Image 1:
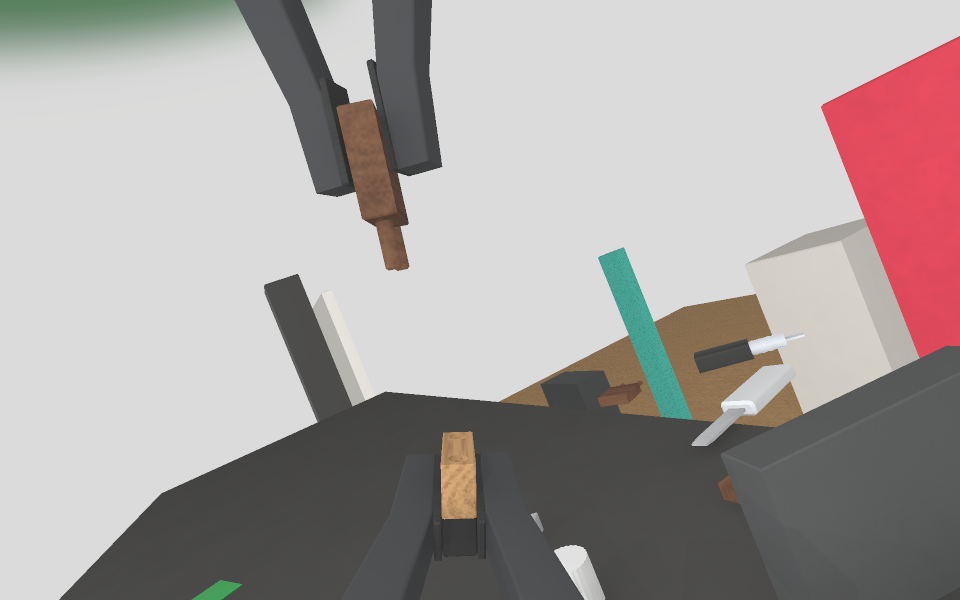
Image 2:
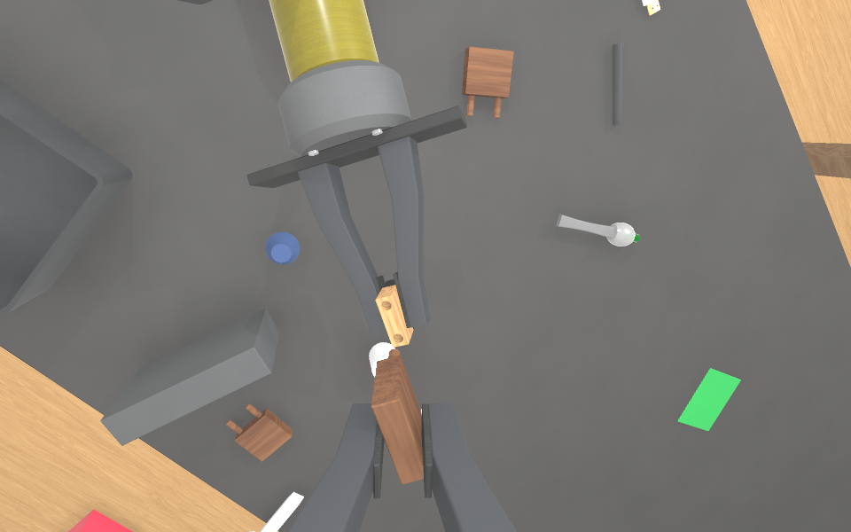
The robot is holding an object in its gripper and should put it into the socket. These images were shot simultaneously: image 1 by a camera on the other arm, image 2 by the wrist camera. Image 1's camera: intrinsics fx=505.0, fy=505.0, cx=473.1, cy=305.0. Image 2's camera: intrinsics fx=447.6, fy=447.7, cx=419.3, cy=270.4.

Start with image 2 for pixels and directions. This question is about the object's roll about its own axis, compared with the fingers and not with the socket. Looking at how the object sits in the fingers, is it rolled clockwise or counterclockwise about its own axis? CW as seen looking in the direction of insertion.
counterclockwise
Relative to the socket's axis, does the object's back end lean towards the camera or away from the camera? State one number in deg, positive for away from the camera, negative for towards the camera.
-8
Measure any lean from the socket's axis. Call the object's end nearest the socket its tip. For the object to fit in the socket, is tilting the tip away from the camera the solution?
No
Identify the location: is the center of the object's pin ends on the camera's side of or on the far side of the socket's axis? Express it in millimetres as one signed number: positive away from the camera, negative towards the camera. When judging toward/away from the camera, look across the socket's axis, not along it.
-9.3
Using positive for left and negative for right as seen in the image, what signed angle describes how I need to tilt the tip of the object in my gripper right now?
-8°
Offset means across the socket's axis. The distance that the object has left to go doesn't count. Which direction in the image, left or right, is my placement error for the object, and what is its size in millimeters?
Right, 12.0 mm
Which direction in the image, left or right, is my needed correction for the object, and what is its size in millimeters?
Left, 12.0 mm
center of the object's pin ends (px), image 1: [398, 269]
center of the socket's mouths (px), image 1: [457, 446]
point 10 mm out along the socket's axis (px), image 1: [457, 411]
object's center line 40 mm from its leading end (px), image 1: [365, 123]
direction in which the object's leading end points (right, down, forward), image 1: [0.21, 0.97, 0.07]
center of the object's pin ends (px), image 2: [401, 373]
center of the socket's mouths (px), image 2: [392, 322]
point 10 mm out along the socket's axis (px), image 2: [388, 331]
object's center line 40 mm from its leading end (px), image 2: [400, 442]
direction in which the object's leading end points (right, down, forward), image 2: [-0.03, -0.30, 0.95]
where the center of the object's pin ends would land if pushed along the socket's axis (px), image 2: [421, 315]
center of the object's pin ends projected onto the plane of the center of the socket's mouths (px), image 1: [403, 448]
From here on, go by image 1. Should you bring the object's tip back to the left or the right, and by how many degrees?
The left, 11°
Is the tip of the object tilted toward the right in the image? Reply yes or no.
yes
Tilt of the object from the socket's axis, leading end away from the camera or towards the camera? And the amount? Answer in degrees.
0 deg
